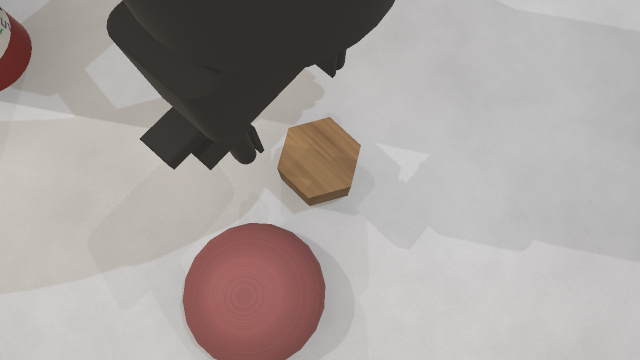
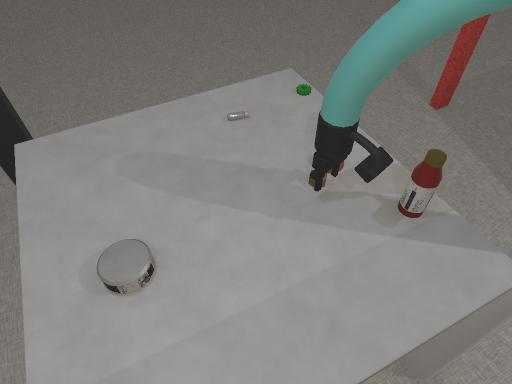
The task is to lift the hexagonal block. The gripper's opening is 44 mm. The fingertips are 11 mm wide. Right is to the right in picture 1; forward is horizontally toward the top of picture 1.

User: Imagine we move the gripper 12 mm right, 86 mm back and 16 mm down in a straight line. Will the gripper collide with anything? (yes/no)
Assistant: yes
